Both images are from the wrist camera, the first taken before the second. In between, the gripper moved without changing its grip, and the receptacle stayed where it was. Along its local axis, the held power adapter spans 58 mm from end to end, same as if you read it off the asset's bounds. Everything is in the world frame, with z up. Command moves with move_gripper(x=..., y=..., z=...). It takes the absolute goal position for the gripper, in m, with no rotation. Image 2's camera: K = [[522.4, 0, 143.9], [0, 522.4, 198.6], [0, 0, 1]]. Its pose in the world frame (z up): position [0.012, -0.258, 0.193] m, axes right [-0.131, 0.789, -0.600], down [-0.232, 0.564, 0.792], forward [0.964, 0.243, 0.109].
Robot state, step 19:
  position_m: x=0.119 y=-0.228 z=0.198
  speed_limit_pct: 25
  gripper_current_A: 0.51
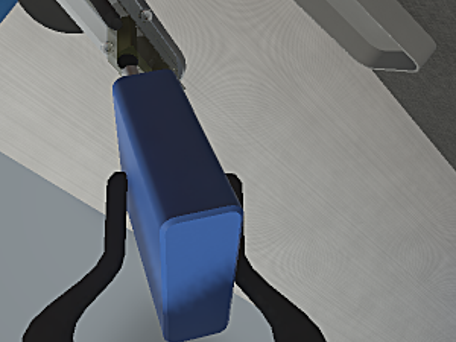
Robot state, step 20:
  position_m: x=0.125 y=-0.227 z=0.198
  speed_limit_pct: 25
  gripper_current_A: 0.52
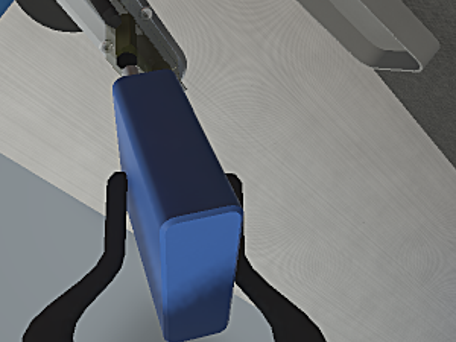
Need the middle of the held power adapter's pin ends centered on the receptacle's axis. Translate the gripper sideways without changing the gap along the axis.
move_gripper(x=0.125, y=-0.224, z=0.196)

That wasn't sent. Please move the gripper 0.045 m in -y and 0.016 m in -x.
move_gripper(x=0.109, y=-0.272, z=0.198)

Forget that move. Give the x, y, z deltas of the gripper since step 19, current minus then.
x=0.006 y=0.001 z=0.000
